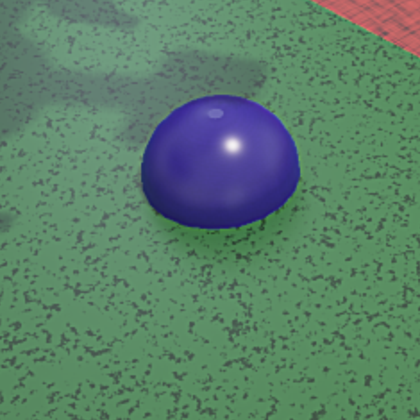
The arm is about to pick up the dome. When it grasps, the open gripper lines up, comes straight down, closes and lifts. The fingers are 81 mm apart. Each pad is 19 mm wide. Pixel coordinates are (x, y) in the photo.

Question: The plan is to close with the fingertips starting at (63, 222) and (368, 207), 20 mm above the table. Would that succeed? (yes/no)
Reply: no
